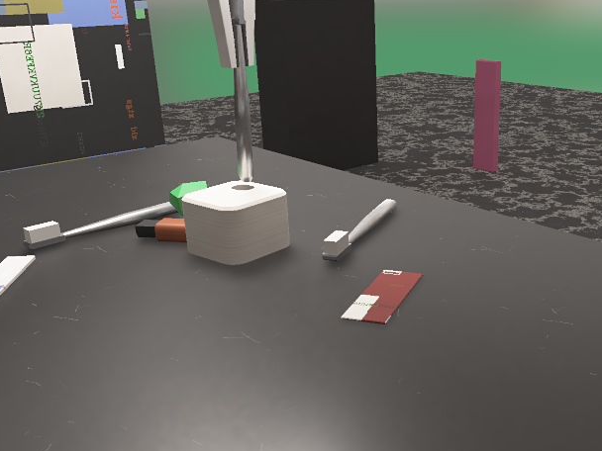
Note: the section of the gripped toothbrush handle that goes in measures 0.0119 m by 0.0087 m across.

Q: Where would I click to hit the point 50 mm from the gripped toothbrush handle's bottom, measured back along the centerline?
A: (242, 108)
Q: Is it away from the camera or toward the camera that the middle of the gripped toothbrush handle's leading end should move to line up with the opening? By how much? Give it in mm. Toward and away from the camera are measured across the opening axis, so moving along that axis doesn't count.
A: Unclear from this view: probably between 13.0 mm toward and 1.0 mm toward. A closer look or another angle would help.
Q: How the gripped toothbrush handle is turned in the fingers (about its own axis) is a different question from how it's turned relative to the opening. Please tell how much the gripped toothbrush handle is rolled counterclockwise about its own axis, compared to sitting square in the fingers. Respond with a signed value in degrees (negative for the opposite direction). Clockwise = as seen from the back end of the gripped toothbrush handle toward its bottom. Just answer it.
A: -9
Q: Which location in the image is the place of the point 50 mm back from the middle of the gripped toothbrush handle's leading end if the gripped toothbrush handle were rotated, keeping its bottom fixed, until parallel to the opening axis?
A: (239, 108)
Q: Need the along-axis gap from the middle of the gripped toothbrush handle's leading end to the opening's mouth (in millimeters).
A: 3.0 mm
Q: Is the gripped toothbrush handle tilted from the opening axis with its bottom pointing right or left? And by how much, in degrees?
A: left, 2°
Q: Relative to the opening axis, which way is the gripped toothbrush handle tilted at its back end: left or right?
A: right
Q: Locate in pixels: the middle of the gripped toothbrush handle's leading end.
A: (246, 180)
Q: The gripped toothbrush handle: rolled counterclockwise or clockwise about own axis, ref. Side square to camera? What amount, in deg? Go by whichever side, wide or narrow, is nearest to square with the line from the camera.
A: counterclockwise, 32°
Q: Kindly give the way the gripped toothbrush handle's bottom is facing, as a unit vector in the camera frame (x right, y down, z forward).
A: [-0.02, 0.92, 0.40]
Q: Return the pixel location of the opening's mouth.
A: (242, 187)
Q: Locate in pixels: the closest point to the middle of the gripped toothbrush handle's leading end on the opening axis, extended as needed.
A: (242, 183)
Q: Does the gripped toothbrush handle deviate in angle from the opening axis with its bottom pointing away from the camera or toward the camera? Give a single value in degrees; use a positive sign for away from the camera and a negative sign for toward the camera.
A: +1
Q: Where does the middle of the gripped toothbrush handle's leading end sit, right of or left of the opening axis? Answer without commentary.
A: right
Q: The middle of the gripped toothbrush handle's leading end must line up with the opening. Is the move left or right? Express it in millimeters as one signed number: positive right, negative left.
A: -2.8
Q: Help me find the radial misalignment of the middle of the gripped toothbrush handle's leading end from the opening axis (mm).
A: 6.3 mm
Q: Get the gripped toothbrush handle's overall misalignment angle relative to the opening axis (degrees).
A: 2°
